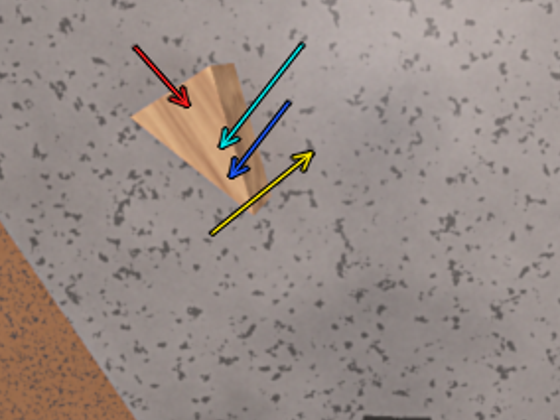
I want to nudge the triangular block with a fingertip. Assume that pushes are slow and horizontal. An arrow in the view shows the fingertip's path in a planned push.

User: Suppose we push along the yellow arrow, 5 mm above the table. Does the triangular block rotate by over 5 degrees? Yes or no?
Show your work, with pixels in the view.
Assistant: The push goes from (212, 233) to (310, 153).
In the view, it goes mostly right.
The center of mass is at (212, 128). Projected to the push's height, it's at (220, 124).
The push's line passes below the center of mass.
Pushing right, below the center of mass, turns it counterclockwise.
Answer: Yes
